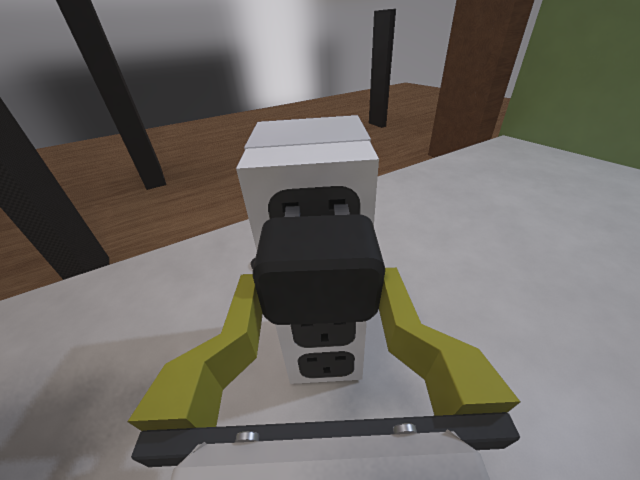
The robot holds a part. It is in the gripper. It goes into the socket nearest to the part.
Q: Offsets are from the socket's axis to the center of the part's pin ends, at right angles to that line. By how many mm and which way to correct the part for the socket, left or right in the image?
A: 1.1 mm left

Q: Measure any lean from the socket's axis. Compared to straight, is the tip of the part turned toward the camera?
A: Yes
